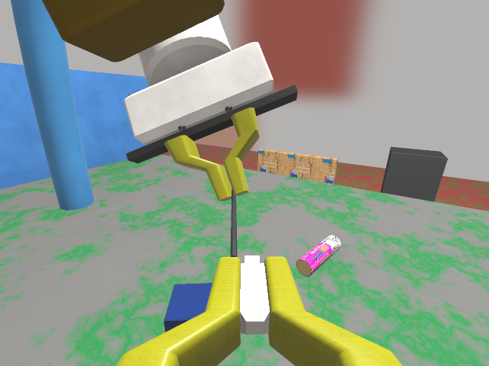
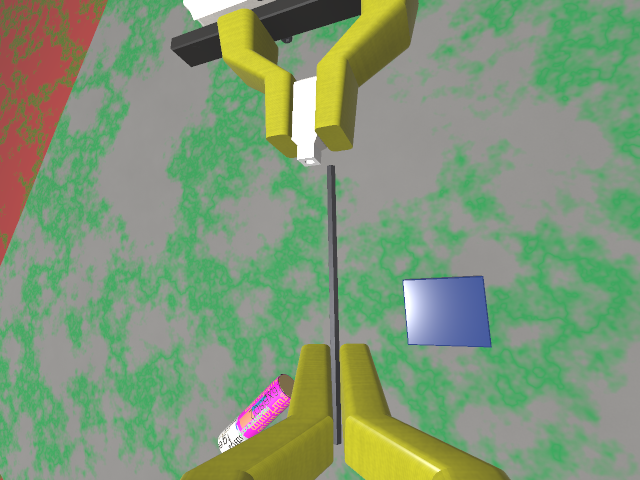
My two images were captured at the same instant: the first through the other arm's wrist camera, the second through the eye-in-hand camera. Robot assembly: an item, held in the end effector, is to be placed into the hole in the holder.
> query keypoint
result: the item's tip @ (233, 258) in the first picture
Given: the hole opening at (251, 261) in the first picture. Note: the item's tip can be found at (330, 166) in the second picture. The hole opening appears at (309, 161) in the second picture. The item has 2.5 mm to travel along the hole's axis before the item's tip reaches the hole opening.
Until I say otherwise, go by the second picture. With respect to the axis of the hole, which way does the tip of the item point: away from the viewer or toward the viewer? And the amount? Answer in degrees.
1° away
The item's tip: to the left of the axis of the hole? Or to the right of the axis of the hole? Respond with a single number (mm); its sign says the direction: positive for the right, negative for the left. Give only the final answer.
7.2
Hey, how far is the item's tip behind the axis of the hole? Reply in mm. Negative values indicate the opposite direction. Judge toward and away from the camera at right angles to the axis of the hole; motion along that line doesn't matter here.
-2.6
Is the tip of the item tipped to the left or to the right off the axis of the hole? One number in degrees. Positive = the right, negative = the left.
-2
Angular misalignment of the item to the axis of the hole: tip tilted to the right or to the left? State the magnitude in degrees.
2° left
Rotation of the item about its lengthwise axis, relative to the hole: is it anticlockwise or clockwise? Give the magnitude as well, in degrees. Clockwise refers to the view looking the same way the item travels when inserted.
Can't tell exactly from this view: probably between 31° clockwise and 8° anticlockwise. I'd look again from closer, or from another side.
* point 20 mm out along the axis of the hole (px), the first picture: (250, 233)
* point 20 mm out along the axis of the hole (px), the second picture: (307, 220)
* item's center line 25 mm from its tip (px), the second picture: (332, 242)
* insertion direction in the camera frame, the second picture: [0.02, -0.99, 0.15]
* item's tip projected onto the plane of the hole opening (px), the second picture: (331, 159)
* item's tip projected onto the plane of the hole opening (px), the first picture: (233, 262)
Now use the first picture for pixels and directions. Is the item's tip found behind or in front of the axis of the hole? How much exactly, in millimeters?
0.3 mm behind
